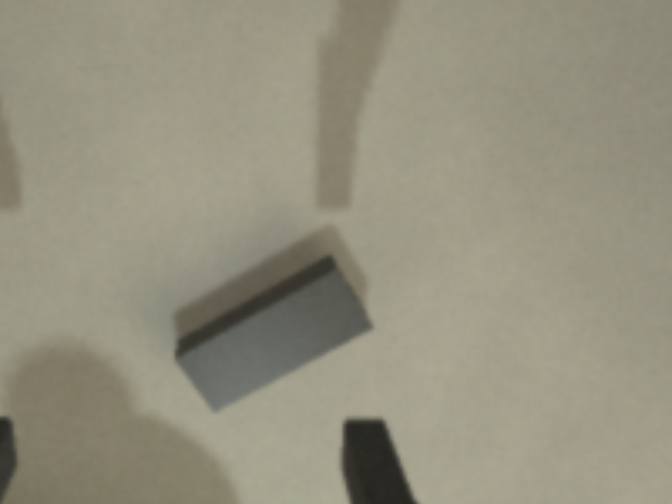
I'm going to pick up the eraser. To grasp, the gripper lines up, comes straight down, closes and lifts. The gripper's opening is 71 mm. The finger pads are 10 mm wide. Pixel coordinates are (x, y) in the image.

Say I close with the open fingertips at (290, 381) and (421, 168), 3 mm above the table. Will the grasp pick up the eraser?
No.
